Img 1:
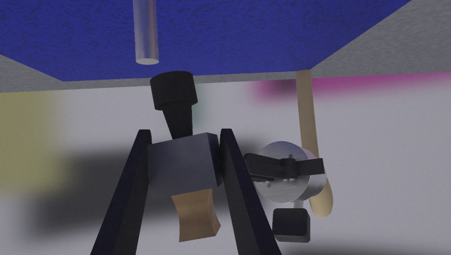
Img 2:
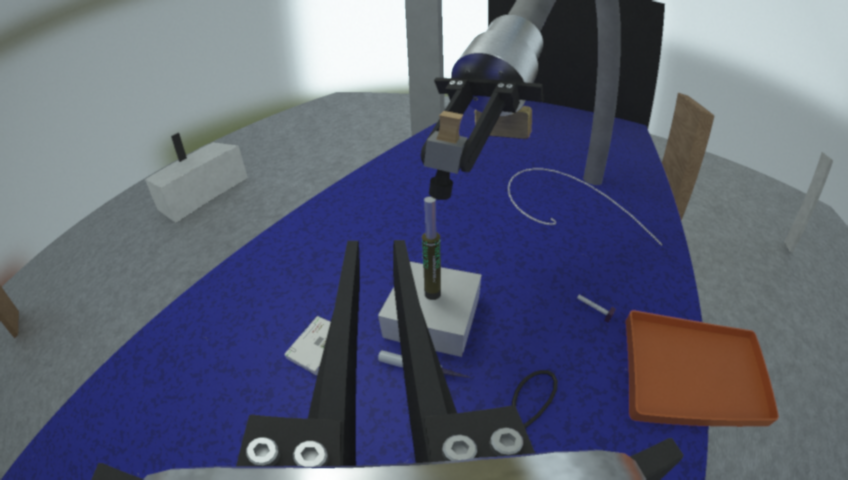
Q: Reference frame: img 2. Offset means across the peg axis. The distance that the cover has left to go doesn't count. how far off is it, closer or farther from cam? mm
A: closer, 5.4 mm
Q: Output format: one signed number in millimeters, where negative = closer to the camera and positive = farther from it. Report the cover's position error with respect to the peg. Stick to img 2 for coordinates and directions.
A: -5.4
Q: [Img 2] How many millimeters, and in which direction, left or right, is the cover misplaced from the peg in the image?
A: 8.7 mm, right
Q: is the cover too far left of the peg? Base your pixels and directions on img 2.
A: no
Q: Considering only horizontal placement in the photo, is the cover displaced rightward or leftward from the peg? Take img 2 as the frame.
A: It's displaced rightward.
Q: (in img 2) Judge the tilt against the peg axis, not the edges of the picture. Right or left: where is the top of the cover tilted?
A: right
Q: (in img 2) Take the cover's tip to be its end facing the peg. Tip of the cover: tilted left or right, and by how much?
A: Left by 8°
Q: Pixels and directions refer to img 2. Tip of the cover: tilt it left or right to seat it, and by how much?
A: Right by 8°
